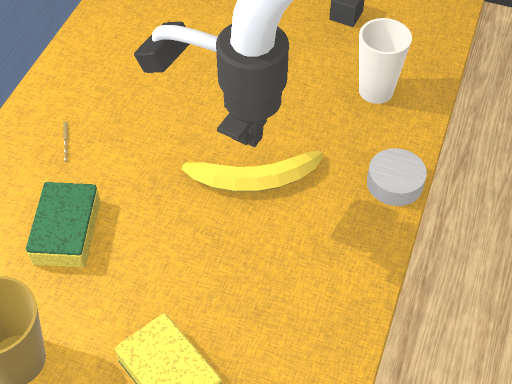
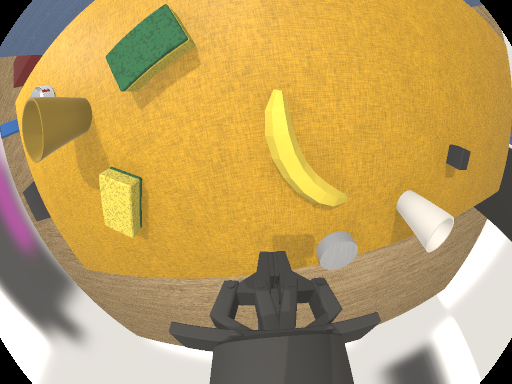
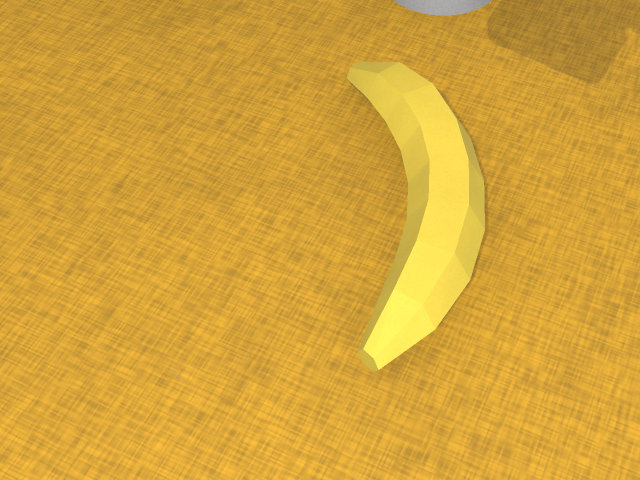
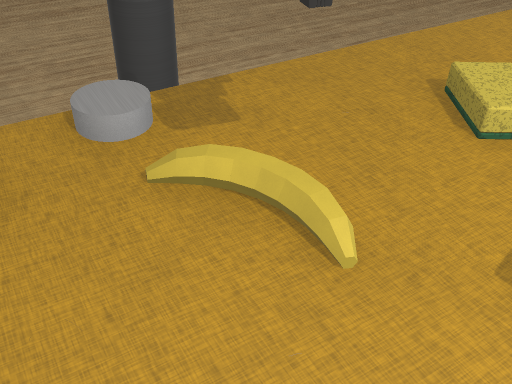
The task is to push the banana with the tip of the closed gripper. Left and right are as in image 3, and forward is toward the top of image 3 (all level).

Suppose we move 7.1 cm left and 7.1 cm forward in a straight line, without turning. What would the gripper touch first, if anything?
Nothing
